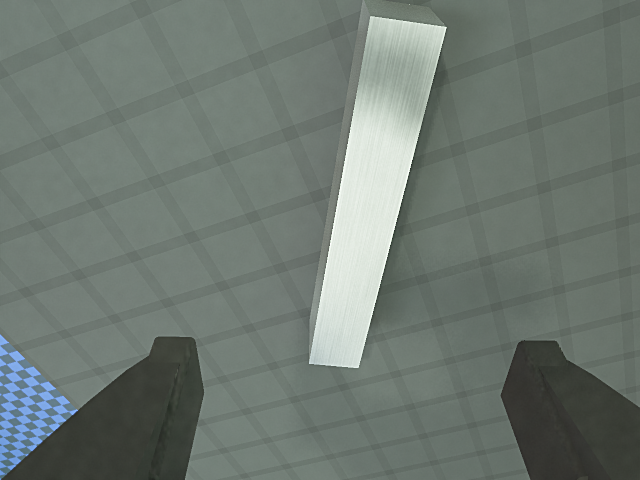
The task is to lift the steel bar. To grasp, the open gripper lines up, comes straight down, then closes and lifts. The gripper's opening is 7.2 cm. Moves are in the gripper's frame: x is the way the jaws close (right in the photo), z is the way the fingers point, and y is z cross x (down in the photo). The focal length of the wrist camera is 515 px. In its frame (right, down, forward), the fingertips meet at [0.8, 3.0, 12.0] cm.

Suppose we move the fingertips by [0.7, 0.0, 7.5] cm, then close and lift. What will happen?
The fingers miss it, and close on air.

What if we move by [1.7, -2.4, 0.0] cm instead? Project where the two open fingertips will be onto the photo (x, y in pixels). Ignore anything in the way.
[268, 286] and [615, 290]

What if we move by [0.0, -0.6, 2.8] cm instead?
[217, 271] and [481, 275]

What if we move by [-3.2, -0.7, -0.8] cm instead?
[39, 371] and [378, 374]

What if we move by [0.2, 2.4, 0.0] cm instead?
[217, 429] and [493, 431]

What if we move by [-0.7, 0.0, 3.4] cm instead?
[197, 274] and [447, 277]

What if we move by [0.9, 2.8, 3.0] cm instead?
[256, 354] and [486, 356]

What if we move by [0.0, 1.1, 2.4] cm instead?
[221, 328] and [473, 330]

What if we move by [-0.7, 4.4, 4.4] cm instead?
[218, 354] and [422, 356]
